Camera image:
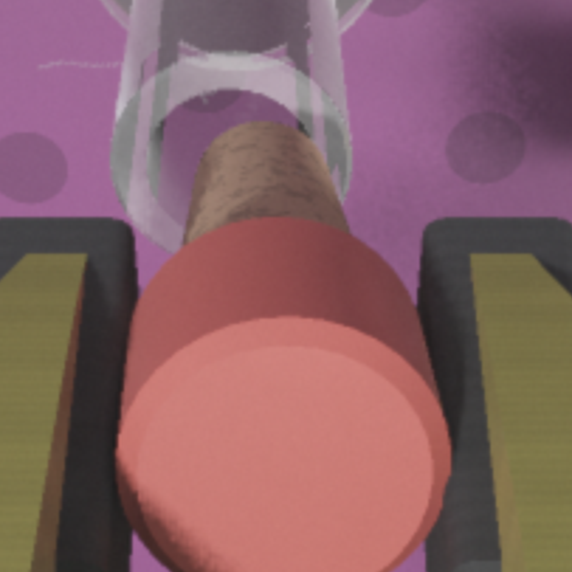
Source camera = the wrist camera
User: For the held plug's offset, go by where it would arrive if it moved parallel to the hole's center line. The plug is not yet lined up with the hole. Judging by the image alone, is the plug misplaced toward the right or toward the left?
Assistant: Toward the right

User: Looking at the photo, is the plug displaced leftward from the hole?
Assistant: No

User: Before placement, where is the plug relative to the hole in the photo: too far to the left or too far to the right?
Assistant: It's too far to the right.

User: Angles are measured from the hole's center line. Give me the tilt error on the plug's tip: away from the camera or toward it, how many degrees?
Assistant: Away from the camera, 6.9°

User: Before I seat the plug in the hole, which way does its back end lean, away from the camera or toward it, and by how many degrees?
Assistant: Toward the camera, by 6.9 degrees.

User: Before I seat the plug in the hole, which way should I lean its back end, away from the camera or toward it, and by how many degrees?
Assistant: Away from the camera, by 6.9 degrees.

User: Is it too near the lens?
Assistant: Yes

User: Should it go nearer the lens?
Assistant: No

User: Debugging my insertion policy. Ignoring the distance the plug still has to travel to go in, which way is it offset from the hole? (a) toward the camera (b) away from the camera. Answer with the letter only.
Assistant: a
